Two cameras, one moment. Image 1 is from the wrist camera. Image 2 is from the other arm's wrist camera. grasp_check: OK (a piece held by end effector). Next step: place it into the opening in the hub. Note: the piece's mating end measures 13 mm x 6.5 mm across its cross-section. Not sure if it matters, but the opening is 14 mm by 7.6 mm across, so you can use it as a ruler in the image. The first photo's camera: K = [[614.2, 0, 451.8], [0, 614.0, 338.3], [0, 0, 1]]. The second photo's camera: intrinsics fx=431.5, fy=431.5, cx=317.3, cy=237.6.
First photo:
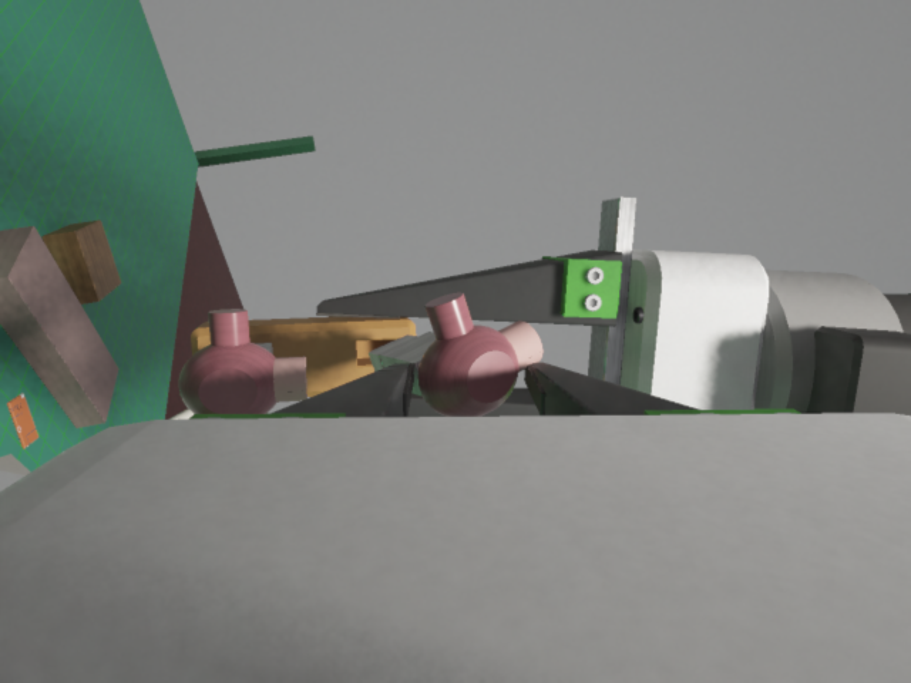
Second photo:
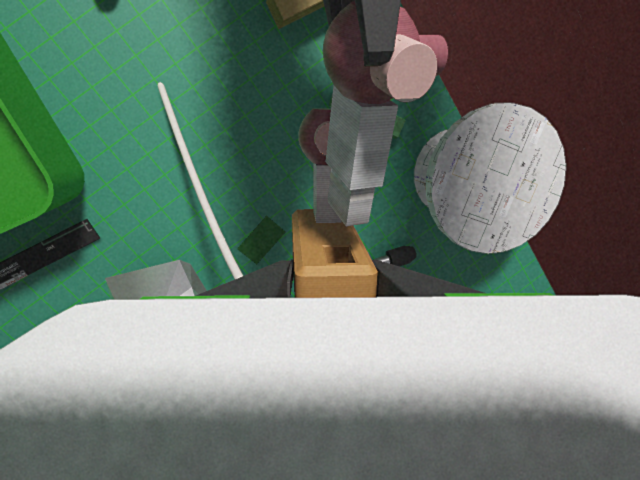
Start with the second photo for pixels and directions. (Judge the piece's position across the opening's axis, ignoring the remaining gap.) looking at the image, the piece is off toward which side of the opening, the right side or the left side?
the right side
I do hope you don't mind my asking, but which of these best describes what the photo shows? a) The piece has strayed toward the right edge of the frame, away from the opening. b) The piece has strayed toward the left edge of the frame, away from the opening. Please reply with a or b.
a
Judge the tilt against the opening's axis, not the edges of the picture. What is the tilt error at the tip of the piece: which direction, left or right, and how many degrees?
Left, 5.8°
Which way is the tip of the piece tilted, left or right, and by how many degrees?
Left, 5.8 degrees
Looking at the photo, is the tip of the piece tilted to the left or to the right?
To the left.
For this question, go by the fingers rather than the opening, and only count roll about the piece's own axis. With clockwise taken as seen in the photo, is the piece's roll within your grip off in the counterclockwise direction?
Yes
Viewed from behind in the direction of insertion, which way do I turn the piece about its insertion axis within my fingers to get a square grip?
Clockwise
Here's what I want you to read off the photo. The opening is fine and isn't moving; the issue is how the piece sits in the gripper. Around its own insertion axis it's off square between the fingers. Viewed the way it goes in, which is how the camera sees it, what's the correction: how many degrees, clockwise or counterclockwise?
19.9 degrees clockwise
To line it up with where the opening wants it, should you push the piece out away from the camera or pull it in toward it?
Push out
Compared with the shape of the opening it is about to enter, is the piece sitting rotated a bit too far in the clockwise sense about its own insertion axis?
No
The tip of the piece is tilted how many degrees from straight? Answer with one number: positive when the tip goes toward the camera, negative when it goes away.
-17.0°
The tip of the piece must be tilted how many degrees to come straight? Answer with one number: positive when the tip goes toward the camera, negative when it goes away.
+17.0°
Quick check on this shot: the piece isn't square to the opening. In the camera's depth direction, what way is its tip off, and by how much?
Away from the camera, 17.0°
